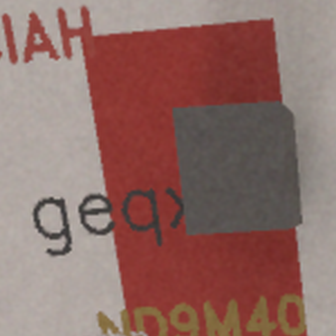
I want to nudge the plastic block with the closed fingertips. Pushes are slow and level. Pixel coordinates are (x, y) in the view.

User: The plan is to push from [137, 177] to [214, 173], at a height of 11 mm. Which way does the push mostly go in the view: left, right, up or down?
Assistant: right

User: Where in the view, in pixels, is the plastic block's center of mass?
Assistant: [243, 171]

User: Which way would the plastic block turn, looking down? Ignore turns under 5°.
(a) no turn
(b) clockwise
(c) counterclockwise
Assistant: a
